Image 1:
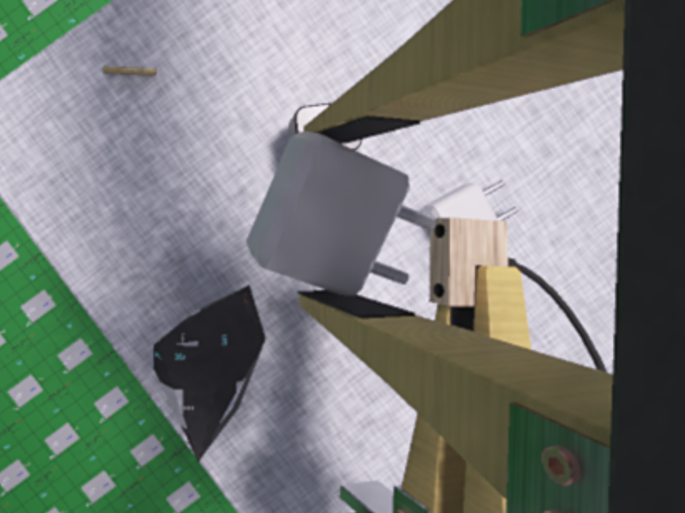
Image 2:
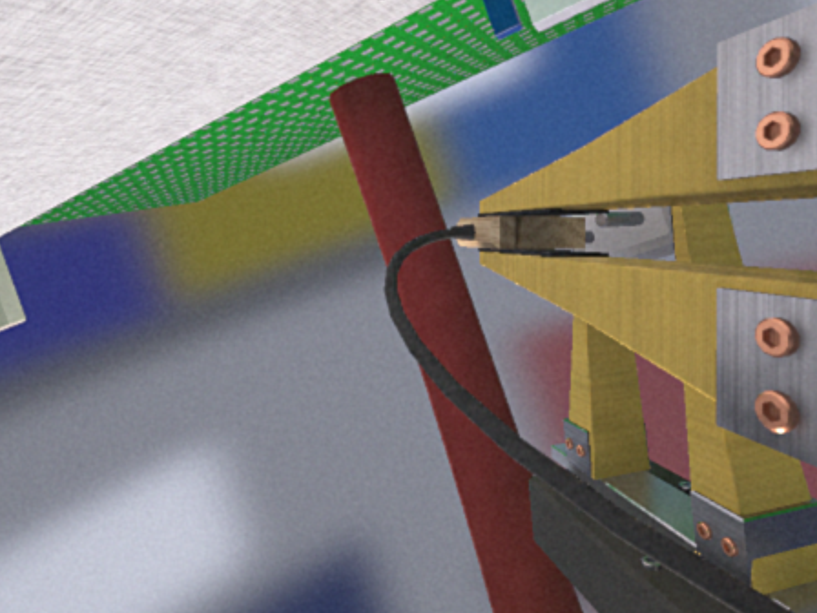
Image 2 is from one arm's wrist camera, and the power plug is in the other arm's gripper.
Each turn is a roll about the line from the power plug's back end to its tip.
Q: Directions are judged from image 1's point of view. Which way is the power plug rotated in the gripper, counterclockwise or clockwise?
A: Clockwise
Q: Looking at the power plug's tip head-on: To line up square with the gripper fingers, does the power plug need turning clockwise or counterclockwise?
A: Clockwise
